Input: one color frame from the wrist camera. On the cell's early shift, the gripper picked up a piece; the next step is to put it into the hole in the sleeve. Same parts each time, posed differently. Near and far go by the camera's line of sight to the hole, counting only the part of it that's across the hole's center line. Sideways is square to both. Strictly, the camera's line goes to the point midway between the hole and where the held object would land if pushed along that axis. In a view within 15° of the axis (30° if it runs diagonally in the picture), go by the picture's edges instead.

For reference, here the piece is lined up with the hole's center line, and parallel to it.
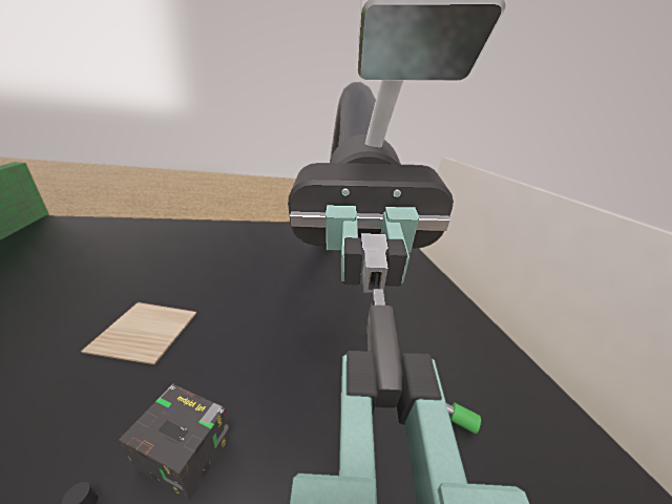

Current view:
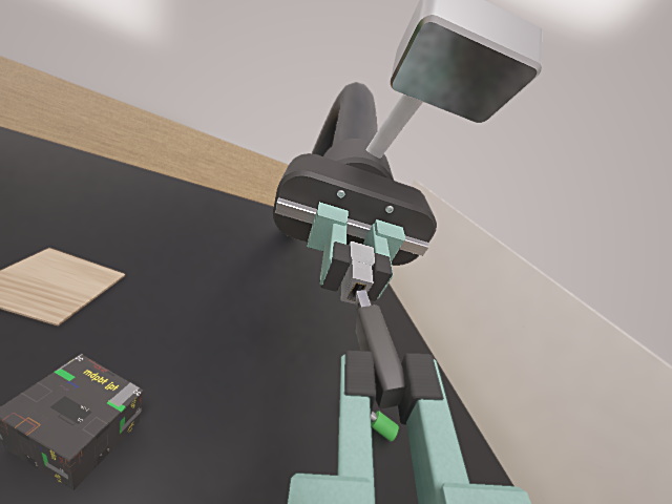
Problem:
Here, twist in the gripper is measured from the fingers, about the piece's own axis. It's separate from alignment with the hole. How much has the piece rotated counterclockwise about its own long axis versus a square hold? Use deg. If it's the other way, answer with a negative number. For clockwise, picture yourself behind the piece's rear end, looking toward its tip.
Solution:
0
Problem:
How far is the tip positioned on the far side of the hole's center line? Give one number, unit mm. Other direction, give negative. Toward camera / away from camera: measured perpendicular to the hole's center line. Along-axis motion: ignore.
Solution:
-2.6
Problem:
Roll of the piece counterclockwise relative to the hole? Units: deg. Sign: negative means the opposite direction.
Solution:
17
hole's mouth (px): [356, 292]
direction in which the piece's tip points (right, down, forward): [-0.17, -0.61, 0.78]
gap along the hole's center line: 6.5 mm

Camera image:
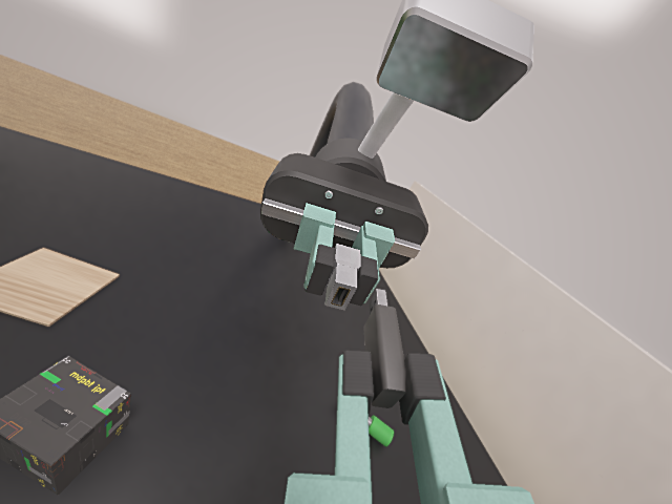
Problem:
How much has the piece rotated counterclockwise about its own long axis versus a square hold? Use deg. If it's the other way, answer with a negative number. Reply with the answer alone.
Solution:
-13
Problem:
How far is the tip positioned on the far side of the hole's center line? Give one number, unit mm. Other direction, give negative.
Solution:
-0.1
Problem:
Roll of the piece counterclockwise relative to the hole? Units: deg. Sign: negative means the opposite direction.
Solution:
5
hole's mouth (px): [340, 296]
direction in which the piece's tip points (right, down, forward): [0.05, -0.63, 0.78]
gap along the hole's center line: 0.4 mm

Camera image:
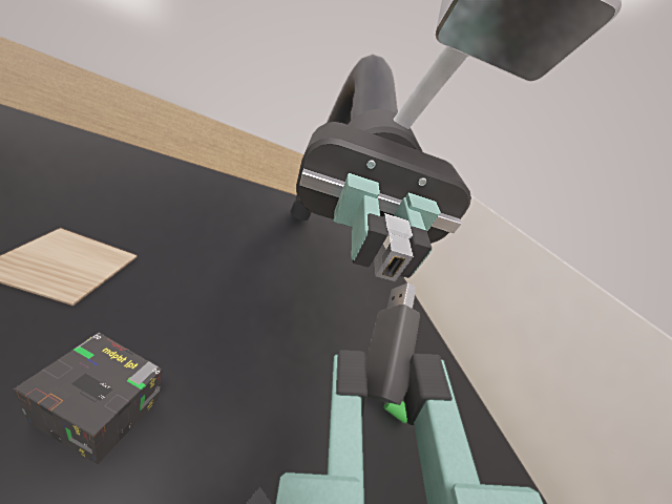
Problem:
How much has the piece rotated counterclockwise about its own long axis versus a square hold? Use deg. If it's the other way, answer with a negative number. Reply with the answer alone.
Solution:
-28
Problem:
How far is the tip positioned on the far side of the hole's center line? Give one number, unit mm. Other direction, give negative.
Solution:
3.0
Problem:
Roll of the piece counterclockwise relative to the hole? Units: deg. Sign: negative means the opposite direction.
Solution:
-13
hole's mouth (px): [393, 266]
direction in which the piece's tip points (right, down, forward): [0.32, -0.79, 0.52]
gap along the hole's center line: 11.0 mm

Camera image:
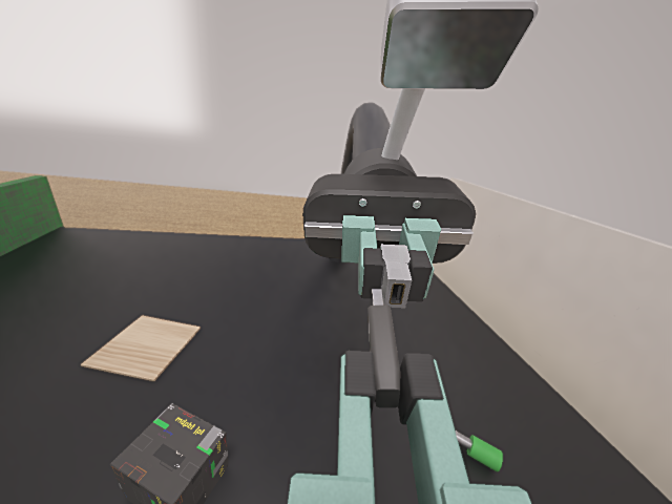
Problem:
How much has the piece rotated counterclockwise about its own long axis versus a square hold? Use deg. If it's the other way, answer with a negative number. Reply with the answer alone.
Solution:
6
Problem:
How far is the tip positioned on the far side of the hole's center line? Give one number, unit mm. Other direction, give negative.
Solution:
0.2
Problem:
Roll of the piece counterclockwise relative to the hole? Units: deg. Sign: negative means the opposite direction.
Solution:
6
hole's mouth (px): [397, 294]
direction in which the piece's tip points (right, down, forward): [0.05, -0.63, 0.78]
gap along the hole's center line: 0.6 mm

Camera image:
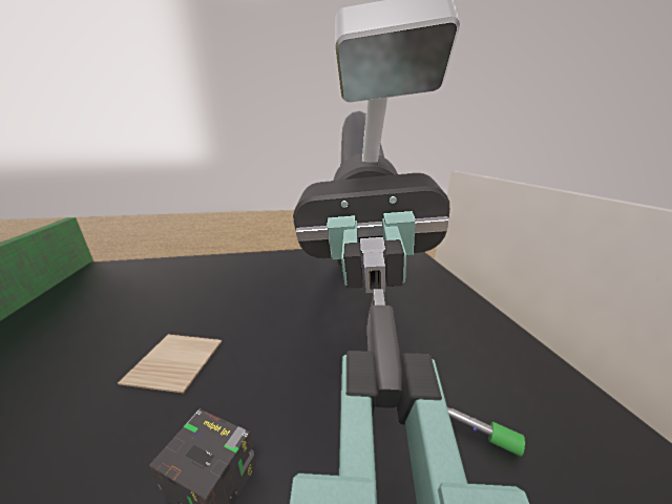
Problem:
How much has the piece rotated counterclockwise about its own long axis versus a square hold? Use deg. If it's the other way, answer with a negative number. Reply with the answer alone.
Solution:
0
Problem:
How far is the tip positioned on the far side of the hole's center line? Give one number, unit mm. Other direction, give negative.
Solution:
-2.0
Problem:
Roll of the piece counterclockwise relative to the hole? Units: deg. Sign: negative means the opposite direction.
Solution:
-8
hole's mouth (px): [375, 280]
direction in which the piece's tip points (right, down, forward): [0.05, -0.63, 0.78]
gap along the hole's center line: 15.6 mm

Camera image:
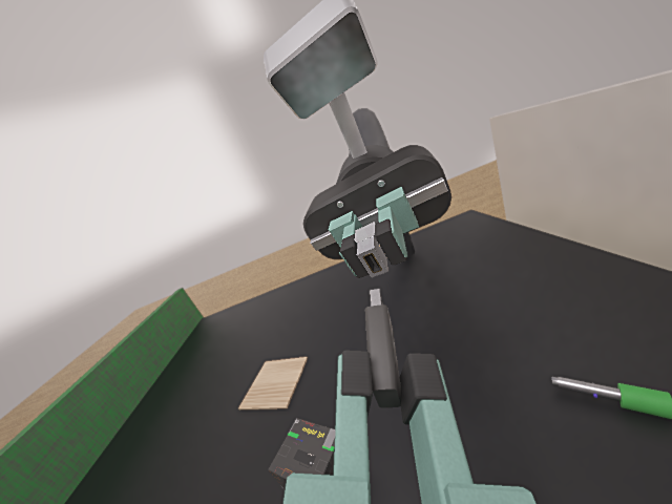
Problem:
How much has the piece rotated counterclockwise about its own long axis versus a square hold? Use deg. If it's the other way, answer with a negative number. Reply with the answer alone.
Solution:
16
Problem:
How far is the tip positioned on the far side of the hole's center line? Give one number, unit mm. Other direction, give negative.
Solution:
1.0
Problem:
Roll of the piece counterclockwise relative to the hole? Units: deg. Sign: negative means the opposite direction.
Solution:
-16
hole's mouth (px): [372, 263]
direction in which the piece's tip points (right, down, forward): [0.05, -0.63, 0.78]
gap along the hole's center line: 26.4 mm

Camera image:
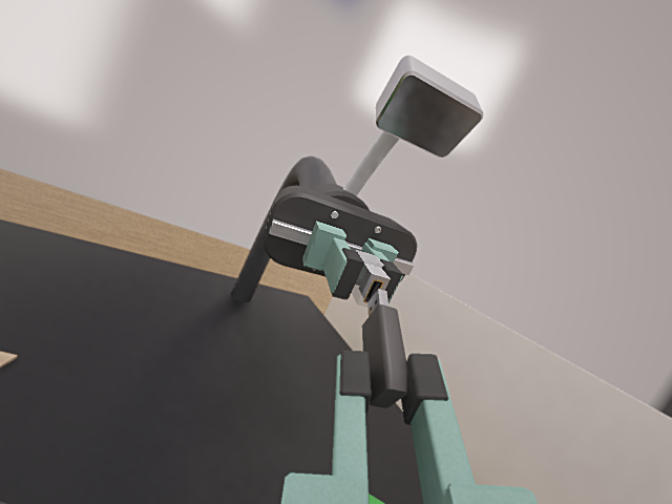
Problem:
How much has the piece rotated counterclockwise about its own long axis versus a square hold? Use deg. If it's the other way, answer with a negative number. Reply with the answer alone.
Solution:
-21
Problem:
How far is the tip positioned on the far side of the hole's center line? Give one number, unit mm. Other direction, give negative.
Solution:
0.1
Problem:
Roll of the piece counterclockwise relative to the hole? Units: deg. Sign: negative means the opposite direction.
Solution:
1
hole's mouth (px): [373, 292]
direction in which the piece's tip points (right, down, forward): [0.05, -0.63, 0.78]
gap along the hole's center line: 4.9 mm
